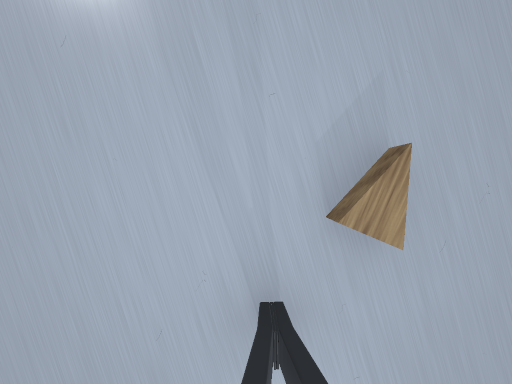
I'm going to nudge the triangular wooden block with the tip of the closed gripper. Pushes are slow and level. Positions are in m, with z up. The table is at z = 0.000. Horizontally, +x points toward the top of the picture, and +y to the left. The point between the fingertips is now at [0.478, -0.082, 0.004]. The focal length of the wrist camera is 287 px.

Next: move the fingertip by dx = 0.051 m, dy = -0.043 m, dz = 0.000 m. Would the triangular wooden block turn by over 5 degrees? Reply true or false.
false

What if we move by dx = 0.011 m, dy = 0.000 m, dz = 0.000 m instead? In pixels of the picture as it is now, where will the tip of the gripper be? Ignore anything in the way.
[271, 296]
